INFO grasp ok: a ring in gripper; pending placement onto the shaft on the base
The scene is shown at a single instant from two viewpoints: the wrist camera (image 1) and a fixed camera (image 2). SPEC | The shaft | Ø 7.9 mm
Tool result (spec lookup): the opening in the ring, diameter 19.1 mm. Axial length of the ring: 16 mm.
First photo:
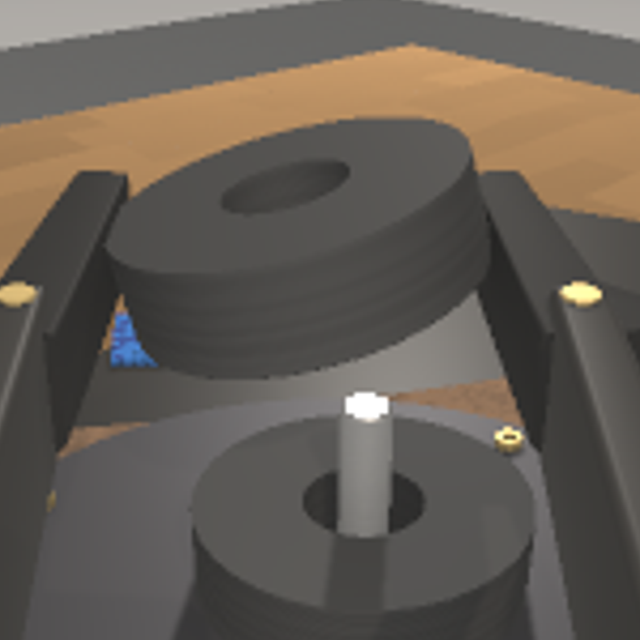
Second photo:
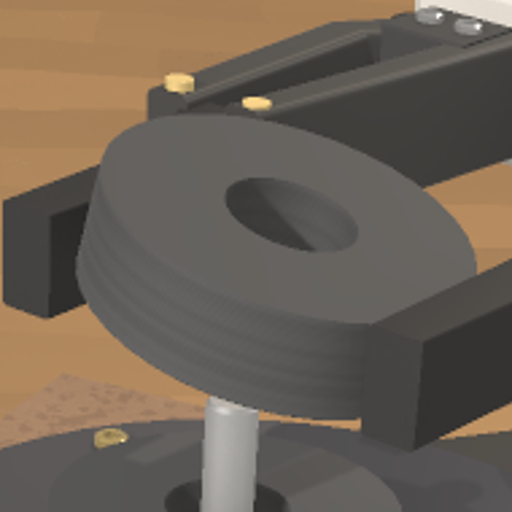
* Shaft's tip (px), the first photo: [367, 405]
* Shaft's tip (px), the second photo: [232, 400]
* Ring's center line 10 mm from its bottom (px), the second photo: [281, 249]

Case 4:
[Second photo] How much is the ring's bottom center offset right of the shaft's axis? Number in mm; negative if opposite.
3.7

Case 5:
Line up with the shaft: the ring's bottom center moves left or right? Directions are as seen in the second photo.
Left
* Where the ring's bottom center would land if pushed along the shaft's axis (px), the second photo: [256, 426]
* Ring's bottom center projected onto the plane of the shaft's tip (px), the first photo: [311, 389]
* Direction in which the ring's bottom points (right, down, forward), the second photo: [-0.31, 0.74, 0.60]

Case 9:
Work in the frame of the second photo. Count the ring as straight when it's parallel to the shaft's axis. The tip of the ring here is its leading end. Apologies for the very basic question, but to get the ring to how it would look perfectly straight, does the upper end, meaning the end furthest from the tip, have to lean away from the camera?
Yes

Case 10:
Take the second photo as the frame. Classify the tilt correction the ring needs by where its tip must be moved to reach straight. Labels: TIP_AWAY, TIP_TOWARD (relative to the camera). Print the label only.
TIP_TOWARD
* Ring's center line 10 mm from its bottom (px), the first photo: [294, 221]
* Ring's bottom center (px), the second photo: [263, 310]
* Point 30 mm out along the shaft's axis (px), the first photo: [371, 217]
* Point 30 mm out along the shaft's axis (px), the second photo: [242, 204]
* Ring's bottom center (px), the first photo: [311, 283]

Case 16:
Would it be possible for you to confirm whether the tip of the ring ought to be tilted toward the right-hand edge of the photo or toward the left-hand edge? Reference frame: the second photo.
It ought to be tilted toward the right-hand edge.

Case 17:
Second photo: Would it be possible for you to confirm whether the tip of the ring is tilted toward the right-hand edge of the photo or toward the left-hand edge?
It is tilted toward the left-hand edge.

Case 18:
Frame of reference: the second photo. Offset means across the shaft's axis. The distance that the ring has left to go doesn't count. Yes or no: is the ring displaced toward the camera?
Yes

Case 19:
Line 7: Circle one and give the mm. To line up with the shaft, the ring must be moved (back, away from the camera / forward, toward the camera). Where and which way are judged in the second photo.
Back, away from the camera, 8.9 mm
